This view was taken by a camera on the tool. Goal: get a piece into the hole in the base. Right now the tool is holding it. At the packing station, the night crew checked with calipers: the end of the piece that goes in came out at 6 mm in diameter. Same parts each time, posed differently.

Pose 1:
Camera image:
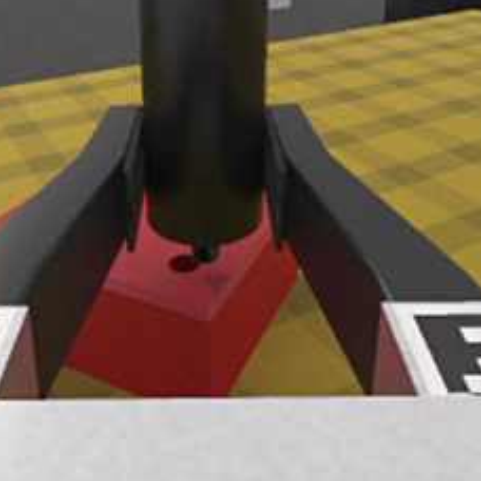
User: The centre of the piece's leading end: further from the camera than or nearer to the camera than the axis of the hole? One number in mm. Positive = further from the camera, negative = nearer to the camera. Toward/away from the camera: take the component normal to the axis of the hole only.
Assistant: -1.9

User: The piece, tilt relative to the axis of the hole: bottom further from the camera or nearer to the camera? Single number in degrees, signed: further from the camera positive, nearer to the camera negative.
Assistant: 0

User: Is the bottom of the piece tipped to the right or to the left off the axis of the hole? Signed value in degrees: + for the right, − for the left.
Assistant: 0

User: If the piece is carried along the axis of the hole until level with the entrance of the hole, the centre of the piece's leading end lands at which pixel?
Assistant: (205, 268)

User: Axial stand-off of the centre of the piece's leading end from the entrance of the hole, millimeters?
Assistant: 3.0 mm

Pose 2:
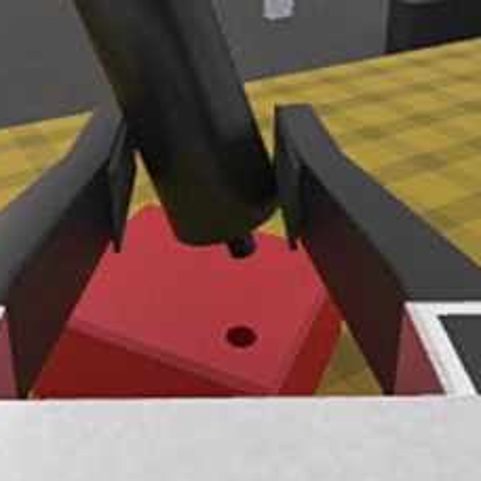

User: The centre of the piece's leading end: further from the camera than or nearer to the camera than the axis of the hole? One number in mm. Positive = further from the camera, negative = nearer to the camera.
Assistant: -0.1

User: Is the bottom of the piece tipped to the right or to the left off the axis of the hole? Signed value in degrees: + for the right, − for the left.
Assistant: 20

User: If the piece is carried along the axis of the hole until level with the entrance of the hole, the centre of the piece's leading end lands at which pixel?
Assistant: (242, 336)

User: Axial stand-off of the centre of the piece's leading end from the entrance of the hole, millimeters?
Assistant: 21.5 mm

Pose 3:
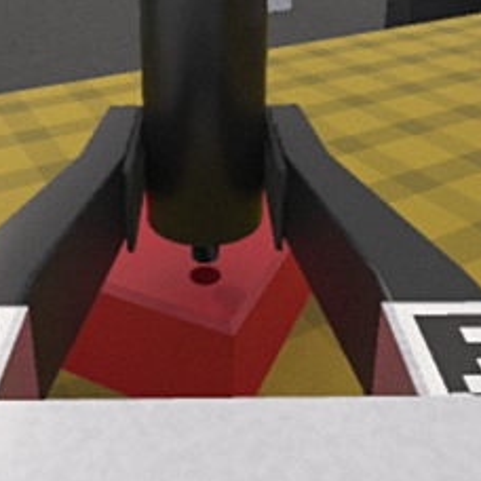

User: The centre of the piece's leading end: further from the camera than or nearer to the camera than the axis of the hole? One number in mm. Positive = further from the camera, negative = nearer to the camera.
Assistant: 0.0

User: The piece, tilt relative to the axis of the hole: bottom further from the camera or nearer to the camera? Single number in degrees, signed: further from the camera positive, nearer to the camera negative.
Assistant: 0

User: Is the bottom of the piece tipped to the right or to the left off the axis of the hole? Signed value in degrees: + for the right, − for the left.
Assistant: 0

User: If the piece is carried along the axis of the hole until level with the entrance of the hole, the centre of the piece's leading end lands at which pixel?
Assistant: (205, 275)

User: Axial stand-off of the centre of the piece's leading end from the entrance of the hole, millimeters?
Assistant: 4.7 mm
